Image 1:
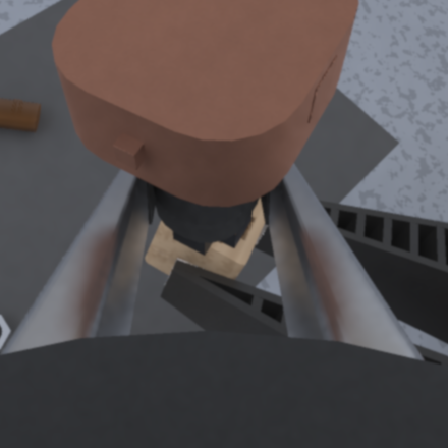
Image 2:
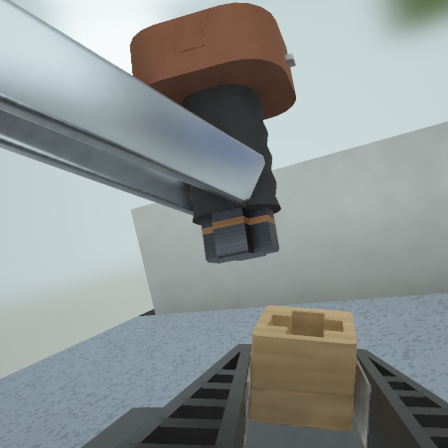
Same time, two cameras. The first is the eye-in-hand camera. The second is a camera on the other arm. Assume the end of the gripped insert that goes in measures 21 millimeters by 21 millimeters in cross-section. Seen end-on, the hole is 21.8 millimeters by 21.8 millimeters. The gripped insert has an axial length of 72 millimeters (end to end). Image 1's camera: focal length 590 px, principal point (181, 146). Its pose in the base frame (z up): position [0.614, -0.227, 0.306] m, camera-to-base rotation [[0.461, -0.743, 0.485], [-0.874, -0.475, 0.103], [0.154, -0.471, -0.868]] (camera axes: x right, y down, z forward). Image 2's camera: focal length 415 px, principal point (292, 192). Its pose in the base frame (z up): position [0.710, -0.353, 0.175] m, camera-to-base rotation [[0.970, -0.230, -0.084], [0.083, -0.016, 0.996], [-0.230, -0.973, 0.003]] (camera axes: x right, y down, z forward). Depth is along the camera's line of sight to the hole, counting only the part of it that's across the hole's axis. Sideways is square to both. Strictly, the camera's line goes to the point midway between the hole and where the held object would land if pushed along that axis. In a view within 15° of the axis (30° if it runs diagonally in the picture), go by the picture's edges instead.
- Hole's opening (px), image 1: (219, 211)
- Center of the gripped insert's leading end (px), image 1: (208, 218)
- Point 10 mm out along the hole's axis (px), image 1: (230, 192)
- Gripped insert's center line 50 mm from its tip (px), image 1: (208, 96)
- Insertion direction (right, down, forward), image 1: [-0.28, 0.66, 0.69]
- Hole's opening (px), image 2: (306, 322)
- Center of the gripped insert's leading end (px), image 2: (243, 257)
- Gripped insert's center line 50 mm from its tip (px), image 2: (221, 109)
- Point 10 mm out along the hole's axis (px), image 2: (308, 289)
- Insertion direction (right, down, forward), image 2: [-0.06, 1.00, 0.02]
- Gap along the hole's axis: 18 mm
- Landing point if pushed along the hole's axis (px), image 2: (240, 314)
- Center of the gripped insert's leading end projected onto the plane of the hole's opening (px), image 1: (189, 254)
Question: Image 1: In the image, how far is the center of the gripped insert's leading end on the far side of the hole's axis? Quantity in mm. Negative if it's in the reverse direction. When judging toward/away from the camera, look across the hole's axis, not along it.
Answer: -21
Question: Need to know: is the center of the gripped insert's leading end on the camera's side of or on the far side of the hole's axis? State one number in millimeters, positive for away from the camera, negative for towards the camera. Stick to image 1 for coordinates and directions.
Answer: -21
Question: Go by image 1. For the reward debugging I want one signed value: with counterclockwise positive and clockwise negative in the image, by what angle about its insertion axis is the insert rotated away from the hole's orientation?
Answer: -5°
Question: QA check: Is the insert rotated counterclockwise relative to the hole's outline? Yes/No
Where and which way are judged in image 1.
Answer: No
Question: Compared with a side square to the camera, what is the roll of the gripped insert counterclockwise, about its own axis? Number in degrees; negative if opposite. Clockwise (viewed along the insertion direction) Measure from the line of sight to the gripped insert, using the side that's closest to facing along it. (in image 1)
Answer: -29
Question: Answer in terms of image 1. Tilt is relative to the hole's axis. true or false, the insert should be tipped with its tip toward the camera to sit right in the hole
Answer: true
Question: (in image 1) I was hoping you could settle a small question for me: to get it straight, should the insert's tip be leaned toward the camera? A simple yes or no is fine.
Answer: Yes
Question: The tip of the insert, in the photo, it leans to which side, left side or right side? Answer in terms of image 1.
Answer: right
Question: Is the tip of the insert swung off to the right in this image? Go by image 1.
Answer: Yes.
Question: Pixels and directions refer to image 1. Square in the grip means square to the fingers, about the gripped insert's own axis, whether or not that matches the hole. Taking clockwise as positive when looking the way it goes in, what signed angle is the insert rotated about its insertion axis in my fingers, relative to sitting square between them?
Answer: 30°
